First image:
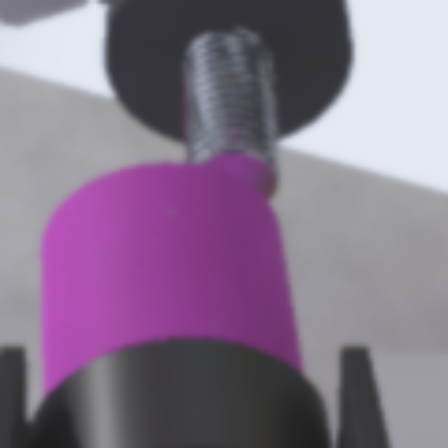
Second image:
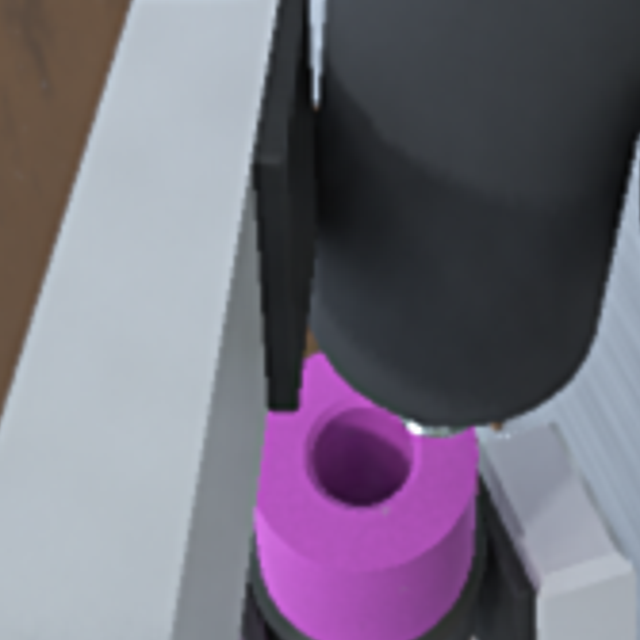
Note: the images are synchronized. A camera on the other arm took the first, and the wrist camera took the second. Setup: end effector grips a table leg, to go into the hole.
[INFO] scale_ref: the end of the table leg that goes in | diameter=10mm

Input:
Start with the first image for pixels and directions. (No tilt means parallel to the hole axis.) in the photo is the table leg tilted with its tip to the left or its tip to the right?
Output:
left
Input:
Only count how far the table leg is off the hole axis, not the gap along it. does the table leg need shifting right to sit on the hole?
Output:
no
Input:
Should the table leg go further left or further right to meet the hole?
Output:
left
